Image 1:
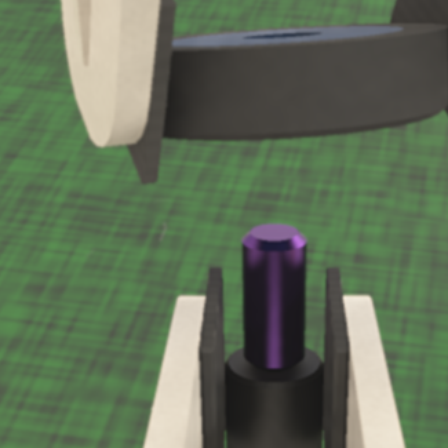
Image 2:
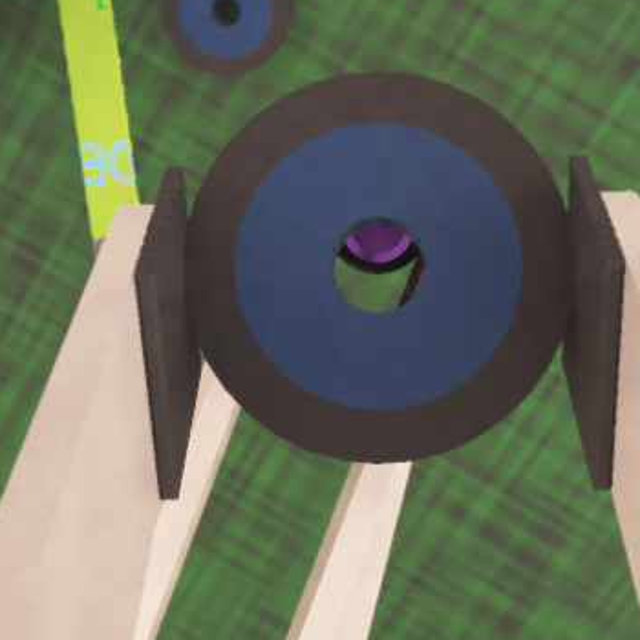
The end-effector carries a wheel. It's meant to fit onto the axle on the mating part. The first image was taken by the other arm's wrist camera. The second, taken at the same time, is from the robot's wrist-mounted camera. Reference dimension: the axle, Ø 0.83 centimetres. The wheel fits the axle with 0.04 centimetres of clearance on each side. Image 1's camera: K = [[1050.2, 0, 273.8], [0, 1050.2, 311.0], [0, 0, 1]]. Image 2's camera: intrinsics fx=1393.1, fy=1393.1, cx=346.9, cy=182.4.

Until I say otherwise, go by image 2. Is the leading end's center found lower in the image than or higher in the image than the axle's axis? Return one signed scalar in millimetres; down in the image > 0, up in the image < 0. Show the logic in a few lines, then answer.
Leading end at [379, 270], axle at [377, 226]
Gap along the axis ≈ 15.8 mm
Pushed straight on, it lands at [379, 261]
Its miss has a component of 34.4 px down in the image
Scale that way ≈ 8.77 px/mm
Offset = 34.4 / 8.77 = 3.9 mm
Answer: 3.9
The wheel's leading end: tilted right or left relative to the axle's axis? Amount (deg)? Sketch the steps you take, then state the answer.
Leading end at [379, 270]
10 mm back along its center line: [377, 263]
If it were straight, that would be at [379, 277]
The difference has a component of 1.7 px left
At about 10.47 px/mm, that's 1.7 / 10.47 = 0.2 mm
Its tail end leans asin(0.2 / 10) = 1° that way, so its leading end points right
Answer: Right, 1 degree
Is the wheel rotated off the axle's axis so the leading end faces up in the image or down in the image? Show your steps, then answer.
Leading end at [379, 270]
10 mm back along its center line: [377, 263]
If it were straight, that would be at [379, 277]
The difference has a component of 13.6 px up in the image
At about 10.46 px/mm, that's 13.6 / 10.46 = 1.3 mm
Its tail end leans asin(1.3 / 10) = 7° that way, so its leading end points down in the image
Answer: Down
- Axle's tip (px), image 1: [274, 232]
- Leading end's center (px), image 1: [287, 116]
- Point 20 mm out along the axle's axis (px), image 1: [274, 74]
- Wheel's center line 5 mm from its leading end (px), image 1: [284, 73]
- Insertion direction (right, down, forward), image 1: [0.00, 0.91, 0.41]
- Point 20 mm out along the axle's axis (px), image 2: [378, 233]
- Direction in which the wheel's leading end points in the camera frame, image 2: [0.04, 0.13, 0.99]
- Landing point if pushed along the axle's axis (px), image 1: [286, 242]
